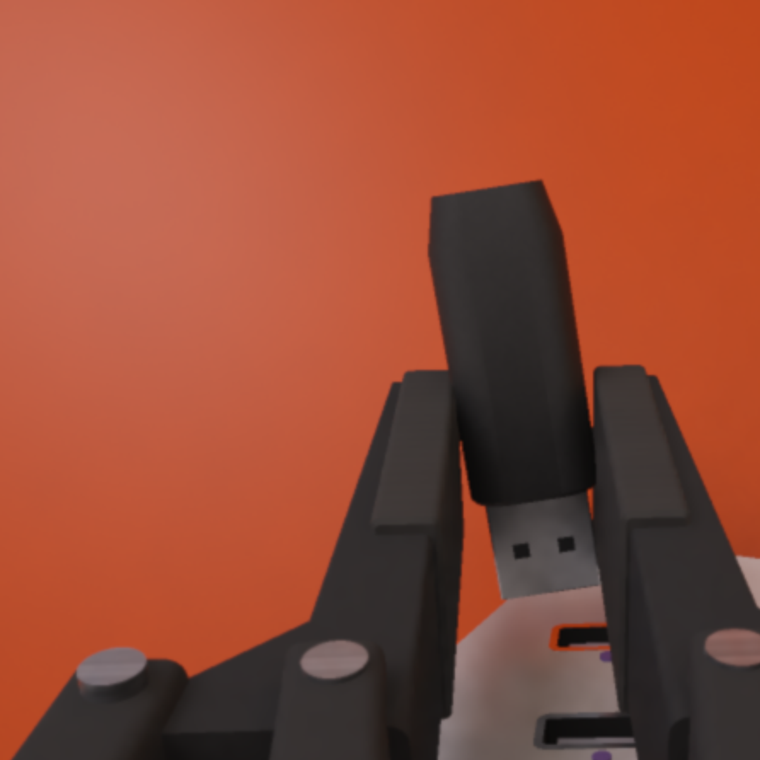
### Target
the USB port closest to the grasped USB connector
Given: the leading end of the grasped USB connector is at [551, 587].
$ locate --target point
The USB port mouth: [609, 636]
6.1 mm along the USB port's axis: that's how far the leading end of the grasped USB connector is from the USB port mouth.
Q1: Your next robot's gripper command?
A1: Swing the grasped USB connector's tail end 4 deg right and 6 deg closer to the camera, pivoting on its tip. Turn it 6 deg clockwise, as seen from its tail end. Shift the grasped USB connector 6.6 mm right and 1.9 mm closer to the camera. Then push it straight in.

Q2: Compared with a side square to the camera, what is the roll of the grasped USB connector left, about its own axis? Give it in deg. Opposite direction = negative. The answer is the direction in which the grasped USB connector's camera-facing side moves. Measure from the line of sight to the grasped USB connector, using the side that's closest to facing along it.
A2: +2
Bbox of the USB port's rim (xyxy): [556, 624, 662, 647]
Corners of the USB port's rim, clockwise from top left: [559, 627], [662, 624], [662, 644], [556, 647]
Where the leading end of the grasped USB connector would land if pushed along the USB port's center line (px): [554, 632]
